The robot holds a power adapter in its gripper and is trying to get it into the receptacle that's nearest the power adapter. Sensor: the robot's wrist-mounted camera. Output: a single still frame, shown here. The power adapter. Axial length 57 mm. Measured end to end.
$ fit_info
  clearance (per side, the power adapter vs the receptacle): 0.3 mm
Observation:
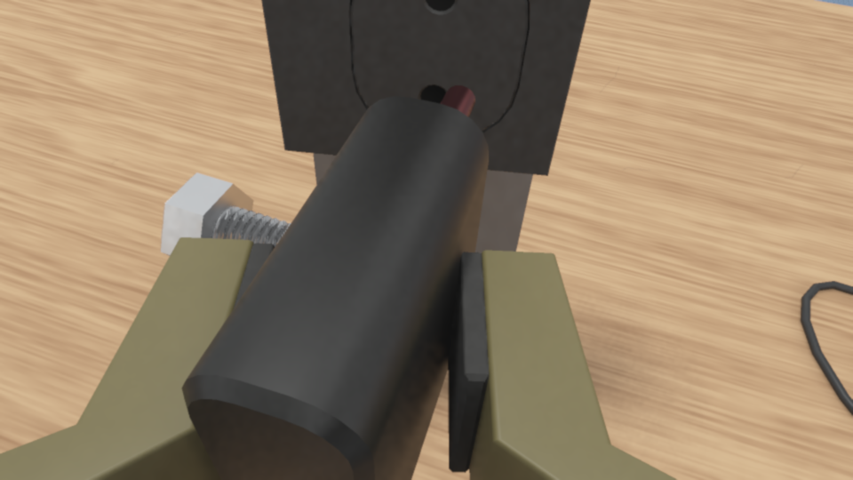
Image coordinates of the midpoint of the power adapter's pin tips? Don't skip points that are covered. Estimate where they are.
(456, 150)

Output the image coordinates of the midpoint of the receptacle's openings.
(436, 51)

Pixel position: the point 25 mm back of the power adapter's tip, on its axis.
(404, 265)

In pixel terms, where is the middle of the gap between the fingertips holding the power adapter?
(370, 304)

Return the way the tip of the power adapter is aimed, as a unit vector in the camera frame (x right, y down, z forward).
[0.30, -0.68, 0.67]

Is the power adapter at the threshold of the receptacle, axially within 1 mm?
No

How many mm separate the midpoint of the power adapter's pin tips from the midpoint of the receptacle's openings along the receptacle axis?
21 mm

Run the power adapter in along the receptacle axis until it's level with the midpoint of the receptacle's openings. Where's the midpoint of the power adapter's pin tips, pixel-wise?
(463, 77)

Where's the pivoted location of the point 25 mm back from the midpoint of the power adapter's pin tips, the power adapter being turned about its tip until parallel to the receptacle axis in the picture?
(443, 271)

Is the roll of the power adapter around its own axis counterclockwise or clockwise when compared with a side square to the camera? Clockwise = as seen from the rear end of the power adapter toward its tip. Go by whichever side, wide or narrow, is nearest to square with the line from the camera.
Counterclockwise

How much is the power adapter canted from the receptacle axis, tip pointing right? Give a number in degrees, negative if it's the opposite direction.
12

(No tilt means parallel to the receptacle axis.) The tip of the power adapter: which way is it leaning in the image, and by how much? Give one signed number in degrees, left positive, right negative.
-12°

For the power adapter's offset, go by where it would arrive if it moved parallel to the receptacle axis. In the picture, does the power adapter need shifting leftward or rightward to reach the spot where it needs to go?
It needs shifting leftward.

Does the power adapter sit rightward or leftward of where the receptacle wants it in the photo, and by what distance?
Rightward, 5 mm

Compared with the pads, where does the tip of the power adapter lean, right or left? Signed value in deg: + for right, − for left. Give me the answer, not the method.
16

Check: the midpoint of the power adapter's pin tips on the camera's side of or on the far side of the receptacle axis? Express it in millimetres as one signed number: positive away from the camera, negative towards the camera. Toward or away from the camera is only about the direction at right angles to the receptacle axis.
4

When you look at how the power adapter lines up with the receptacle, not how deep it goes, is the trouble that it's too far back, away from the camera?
Yes
